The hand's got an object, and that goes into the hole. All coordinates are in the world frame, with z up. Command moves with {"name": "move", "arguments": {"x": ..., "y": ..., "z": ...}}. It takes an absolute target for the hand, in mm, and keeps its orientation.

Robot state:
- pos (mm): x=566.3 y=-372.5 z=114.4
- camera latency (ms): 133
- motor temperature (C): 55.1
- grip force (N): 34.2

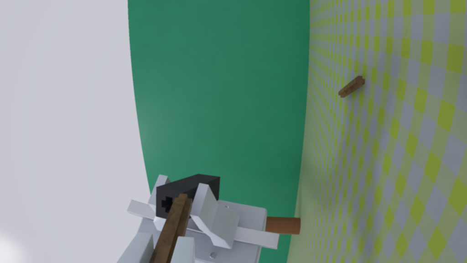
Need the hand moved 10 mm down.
{"name": "move", "arguments": {"x": 566.3, "y": -372.5, "z": 104.4}}
